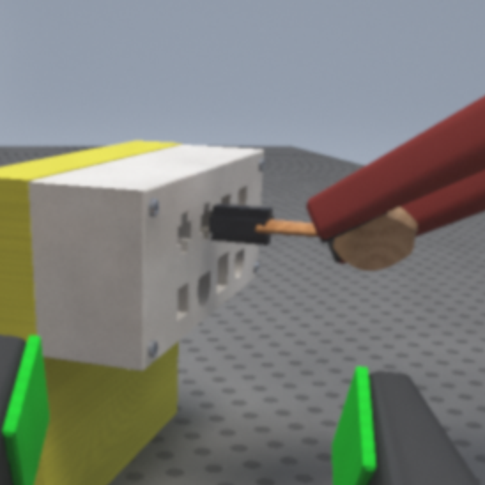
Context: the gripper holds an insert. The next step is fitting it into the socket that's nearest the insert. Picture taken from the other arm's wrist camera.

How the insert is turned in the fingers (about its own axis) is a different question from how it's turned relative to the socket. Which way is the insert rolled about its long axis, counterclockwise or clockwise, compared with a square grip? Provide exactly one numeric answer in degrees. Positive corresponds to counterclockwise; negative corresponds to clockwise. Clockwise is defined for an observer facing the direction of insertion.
+23
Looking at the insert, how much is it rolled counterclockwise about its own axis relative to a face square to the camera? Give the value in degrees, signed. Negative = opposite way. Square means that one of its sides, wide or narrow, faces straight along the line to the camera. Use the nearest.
+10
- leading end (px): (213, 221)
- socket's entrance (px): (206, 221)
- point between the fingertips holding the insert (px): (322, 236)
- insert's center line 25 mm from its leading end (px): (283, 227)
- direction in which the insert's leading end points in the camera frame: [-0.94, -0.16, 0.29]
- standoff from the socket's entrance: 2.7 mm
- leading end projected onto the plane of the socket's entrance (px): (206, 221)
